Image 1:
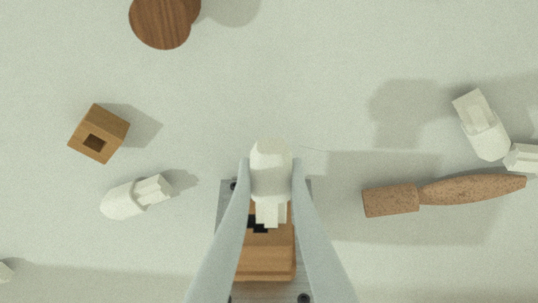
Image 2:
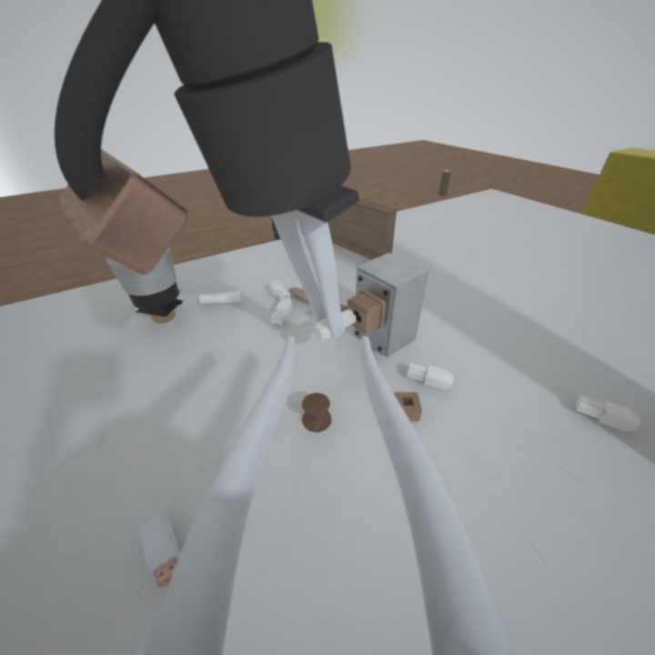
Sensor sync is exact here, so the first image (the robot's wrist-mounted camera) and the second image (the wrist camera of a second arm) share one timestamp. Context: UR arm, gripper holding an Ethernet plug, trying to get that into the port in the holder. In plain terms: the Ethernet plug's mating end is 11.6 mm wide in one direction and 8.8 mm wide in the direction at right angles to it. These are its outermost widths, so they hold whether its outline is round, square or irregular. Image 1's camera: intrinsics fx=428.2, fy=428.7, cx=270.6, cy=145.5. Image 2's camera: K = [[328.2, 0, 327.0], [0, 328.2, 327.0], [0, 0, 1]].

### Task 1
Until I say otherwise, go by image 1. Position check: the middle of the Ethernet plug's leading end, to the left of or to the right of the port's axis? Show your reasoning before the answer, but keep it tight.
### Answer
Leading end at [271, 217], port at [260, 221]
Gap along the axis ≈ 2.1 mm
Pushed straight in, it lands at [271, 220]
Its miss has a component of 10.5 px right
Scale that way ≈ 2.53 px/mm
Offset = 10.5 / 2.53 = 4.2 mm
So: right

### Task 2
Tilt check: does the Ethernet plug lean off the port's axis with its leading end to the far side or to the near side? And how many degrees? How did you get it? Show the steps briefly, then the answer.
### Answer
If it were straight, the Ethernet plug would be seen about 41° from end-on
It's seen about 41° from end-on
Its rear end leans 41 - 41 = 0°
So: 0°

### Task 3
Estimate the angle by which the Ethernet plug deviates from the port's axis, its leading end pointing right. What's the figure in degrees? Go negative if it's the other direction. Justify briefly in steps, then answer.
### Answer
Leading end at [271, 217]
30 mm back along its center line: [271, 159]
If it were straight, that would be at [271, 159]
The difference has a component of 0.0 px right
At about 2.87 px/mm, that's 0.0 / 2.87 = 0.0 mm
Its rear end leans asin(0.0 / 30) = 0° that way
So: 0

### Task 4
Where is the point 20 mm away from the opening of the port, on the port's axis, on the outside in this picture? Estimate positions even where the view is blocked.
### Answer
[259, 185]

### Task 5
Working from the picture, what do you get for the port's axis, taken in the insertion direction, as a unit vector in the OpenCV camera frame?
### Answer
[0.00, 0.77, 0.64]

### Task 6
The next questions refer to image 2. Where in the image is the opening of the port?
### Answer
[356, 316]

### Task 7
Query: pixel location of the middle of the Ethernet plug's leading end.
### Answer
[351, 315]

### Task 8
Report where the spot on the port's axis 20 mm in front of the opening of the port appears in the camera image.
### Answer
[338, 326]

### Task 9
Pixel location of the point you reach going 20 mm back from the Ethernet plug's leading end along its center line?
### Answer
[333, 325]

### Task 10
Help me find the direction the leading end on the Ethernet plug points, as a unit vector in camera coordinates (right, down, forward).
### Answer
[0.77, -0.40, 0.49]

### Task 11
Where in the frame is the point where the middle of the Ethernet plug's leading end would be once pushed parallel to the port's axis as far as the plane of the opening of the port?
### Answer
[353, 314]
